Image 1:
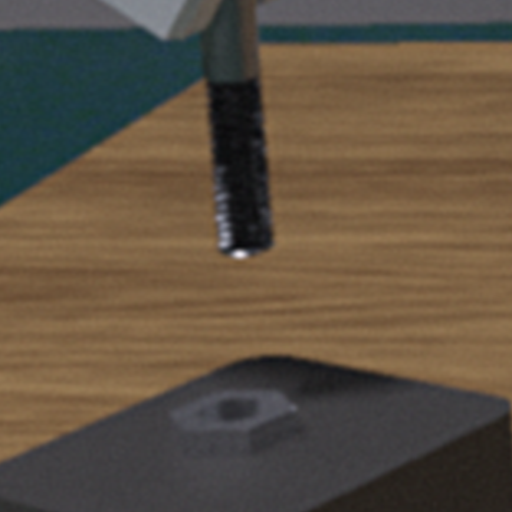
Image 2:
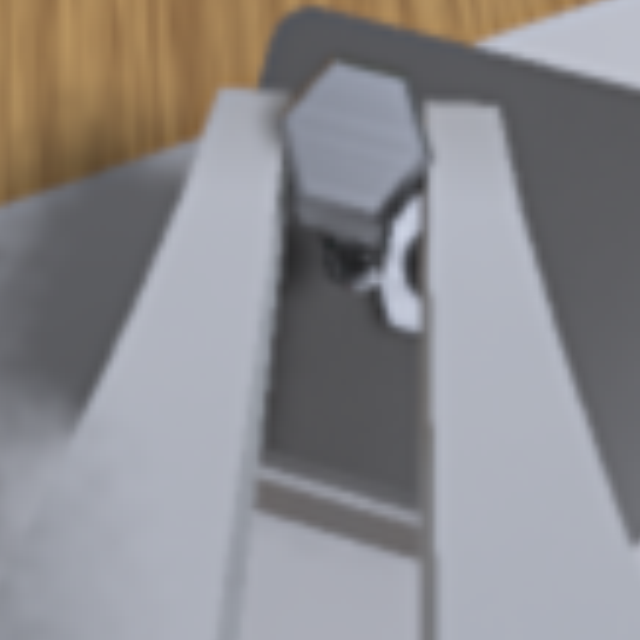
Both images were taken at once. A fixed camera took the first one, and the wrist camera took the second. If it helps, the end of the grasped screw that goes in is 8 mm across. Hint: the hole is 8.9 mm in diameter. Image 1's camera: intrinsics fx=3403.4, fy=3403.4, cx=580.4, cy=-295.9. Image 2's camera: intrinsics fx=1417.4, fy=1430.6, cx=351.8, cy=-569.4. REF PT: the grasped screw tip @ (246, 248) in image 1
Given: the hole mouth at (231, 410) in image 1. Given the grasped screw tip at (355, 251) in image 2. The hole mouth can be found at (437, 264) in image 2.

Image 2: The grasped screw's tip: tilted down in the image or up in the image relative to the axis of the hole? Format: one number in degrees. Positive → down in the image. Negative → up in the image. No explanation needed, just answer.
1

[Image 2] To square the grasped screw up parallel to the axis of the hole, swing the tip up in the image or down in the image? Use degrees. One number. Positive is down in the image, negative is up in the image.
-1

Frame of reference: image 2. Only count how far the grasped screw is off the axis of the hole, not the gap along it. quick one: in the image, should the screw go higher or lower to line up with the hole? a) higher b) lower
a

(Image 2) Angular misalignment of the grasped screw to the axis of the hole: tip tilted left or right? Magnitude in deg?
right, 1°

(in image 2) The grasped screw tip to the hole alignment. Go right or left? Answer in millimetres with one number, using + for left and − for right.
-10

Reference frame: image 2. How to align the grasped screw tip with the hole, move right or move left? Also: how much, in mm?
right, 10 mm
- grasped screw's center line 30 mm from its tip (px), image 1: (228, 31)
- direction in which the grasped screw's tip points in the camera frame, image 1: [0.07, 0.99, 0.13]
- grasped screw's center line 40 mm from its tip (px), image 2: (354, 160)
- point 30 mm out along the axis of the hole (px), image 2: (452, 213)
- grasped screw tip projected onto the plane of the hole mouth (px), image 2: (354, 281)
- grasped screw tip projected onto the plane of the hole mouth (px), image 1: (260, 382)
